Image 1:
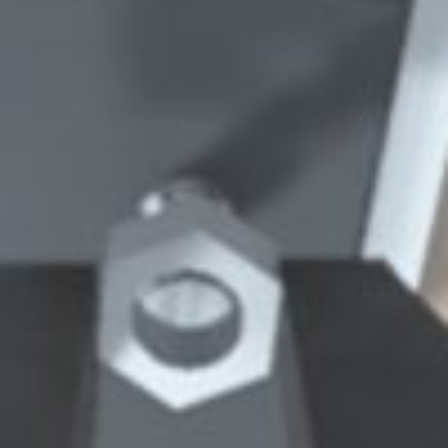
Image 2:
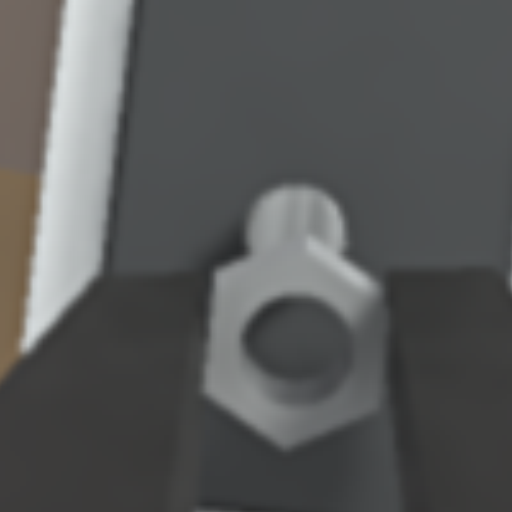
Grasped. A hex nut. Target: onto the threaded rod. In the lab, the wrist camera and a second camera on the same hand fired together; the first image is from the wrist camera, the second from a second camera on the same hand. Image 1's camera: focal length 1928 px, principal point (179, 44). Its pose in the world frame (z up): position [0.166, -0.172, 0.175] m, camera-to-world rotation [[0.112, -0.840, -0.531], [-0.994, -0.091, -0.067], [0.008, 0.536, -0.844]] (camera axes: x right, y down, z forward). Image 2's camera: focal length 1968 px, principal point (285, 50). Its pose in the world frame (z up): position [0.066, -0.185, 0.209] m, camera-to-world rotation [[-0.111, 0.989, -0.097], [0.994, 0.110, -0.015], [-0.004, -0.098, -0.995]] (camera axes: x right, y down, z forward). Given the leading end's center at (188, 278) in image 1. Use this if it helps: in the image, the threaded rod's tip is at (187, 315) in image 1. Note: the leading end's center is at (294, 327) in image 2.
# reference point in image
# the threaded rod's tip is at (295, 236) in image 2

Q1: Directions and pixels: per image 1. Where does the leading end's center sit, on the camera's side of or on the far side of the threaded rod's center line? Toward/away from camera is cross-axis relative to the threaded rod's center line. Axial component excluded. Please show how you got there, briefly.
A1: Leading end at (188, 278), threaded rod at (187, 315)
Gap along the axis ≈ 3.7 mm
Pushed straight on, it lands at (188, 248)
Its miss has a component of 67.4 px towards the camera
Scale that way ≈ 9.8 px/mm
Offset = 67.4 / 9.8 = 6.9 mm
Final answer: Camera's side

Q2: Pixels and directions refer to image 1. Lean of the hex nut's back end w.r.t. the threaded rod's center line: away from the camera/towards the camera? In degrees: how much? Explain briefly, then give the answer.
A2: If it were straight, the hex nut would be seen about 39° from end-on
It's seen about 27° from end-on
Its back end leans 39 - 27 = 12° towards the camera, so its leading end points away from the camera
Final answer: 12° towards
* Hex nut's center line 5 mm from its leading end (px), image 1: (188, 309)
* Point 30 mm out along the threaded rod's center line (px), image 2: (295, 233)
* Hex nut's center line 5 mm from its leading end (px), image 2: (296, 344)
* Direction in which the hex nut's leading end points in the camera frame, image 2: [-0.02, -0.11, 0.99]
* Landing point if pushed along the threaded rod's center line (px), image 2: (294, 325)
